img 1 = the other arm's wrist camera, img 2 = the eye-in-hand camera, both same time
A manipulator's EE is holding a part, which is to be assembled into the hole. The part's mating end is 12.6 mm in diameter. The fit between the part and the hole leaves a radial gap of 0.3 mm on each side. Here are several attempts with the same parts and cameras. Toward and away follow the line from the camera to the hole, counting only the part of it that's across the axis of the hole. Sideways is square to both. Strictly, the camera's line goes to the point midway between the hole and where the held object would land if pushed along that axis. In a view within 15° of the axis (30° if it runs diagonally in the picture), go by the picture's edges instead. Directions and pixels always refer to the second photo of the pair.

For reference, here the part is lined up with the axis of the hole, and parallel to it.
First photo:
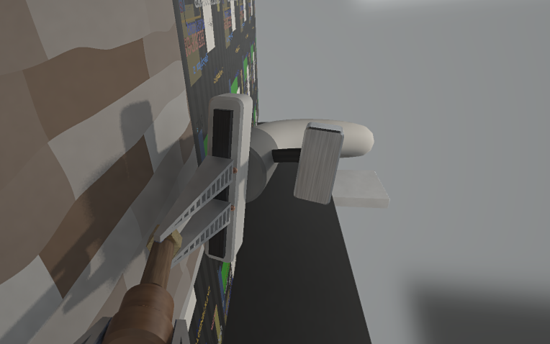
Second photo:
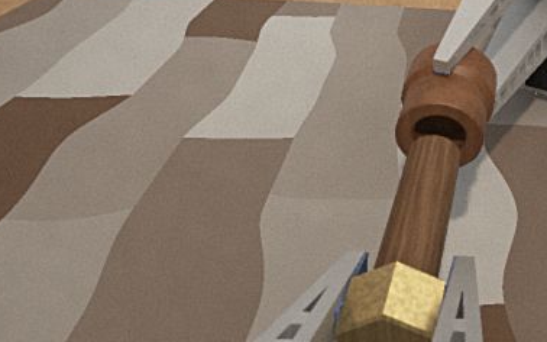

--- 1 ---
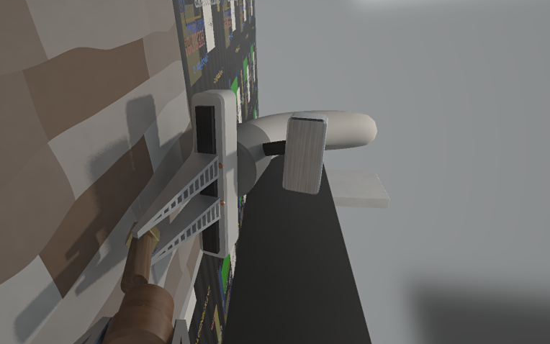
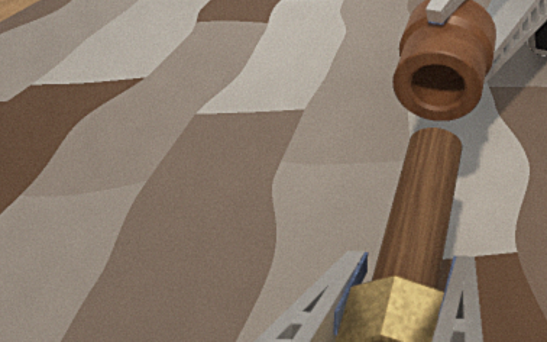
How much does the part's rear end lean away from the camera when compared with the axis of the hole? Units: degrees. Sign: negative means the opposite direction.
7
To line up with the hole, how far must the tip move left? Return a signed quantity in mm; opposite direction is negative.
3.0

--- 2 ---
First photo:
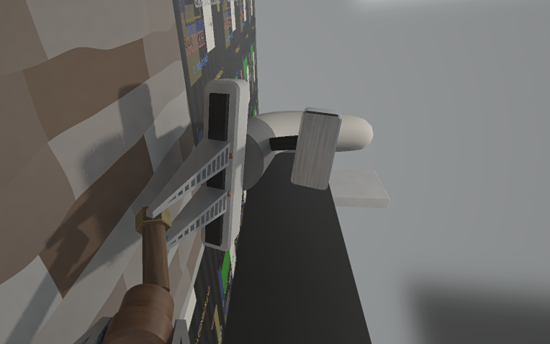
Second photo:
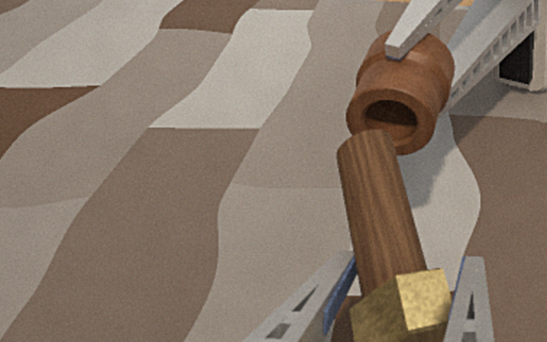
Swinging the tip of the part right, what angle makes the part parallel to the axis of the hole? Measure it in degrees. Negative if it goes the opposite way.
29
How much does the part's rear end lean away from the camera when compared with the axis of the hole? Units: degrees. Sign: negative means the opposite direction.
2
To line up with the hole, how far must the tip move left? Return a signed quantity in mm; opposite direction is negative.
-3.5
